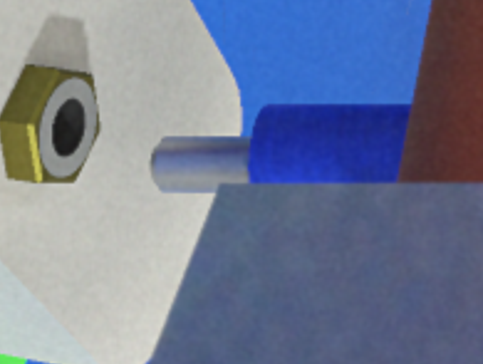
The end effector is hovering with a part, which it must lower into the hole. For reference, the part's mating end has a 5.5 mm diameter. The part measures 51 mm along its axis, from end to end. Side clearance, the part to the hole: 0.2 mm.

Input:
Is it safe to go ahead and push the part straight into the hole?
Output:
No. Swing the part's tail end 8 degrees toward the bottom of the picture and 7 degrees to the near side, pivoting on its leading end. Move the part 2.2 mm toward the top of the picture and 1.0 mm to the near side. Then push it straight in.
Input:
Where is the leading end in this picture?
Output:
(157, 164)
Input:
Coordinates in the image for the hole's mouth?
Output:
(68, 127)
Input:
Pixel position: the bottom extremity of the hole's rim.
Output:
(62, 157)
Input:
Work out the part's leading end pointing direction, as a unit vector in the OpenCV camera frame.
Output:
[-0.99, 0.01, 0.12]
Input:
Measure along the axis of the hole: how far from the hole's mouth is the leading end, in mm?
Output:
9.7 mm
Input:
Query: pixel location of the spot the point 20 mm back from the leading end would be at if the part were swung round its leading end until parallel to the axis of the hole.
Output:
(348, 194)
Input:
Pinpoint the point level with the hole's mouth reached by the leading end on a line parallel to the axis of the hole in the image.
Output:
(69, 150)
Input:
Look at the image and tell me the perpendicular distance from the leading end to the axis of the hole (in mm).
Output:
2.4 mm
